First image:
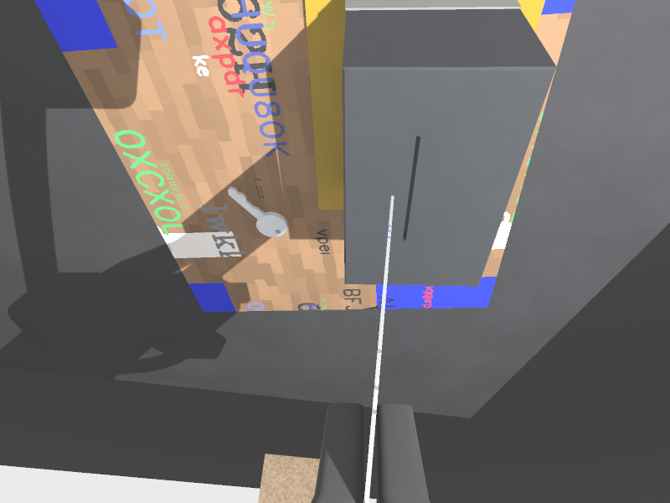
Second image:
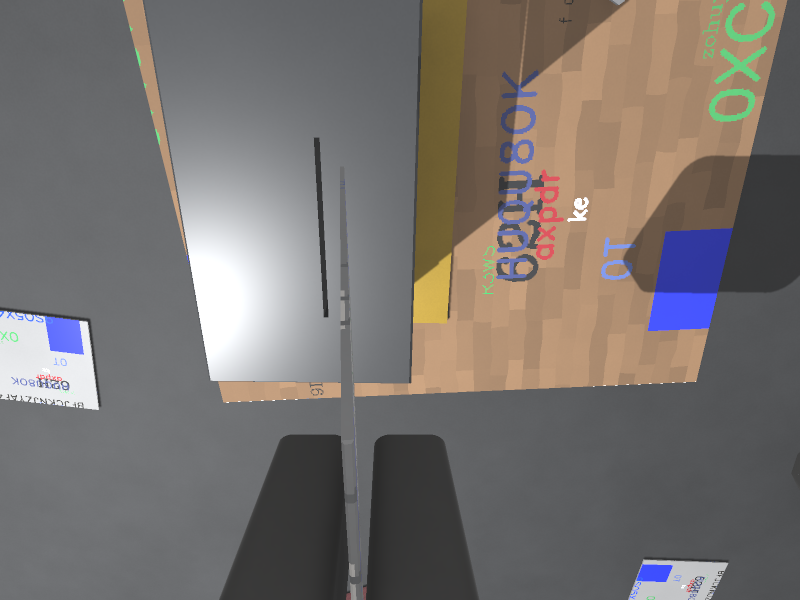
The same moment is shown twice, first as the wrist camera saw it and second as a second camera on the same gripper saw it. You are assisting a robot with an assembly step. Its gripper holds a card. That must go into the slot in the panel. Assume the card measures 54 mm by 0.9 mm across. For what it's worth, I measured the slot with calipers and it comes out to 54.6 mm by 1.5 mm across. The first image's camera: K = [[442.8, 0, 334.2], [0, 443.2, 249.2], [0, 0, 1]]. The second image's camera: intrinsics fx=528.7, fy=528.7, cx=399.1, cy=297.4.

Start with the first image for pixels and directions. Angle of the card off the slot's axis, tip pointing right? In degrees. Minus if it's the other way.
+6
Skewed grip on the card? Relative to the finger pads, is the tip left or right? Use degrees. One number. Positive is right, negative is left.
+6
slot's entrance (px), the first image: [410, 194]
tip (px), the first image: [388, 252]
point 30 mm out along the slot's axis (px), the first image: [416, 249]
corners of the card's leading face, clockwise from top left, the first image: [391, 198], [393, 198], [386, 295], [383, 294]
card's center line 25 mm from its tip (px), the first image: [383, 310]
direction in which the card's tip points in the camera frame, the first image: [0.14, -0.74, 0.66]
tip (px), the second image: [347, 281]
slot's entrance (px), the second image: [321, 234]
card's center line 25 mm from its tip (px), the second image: [349, 334]
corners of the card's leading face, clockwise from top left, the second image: [340, 172], [344, 172], [353, 372], [350, 372]
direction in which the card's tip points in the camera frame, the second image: [-0.10, -0.44, 0.89]
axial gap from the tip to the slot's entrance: 32.0 mm
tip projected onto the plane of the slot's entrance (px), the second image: [357, 235]
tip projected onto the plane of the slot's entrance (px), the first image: [385, 193]
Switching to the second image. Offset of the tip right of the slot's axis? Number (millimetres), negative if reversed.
+9.8
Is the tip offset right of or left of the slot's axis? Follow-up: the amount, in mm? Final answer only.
9.8 mm right
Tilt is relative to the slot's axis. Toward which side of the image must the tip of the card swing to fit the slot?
Right
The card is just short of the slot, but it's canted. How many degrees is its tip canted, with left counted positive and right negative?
+5°
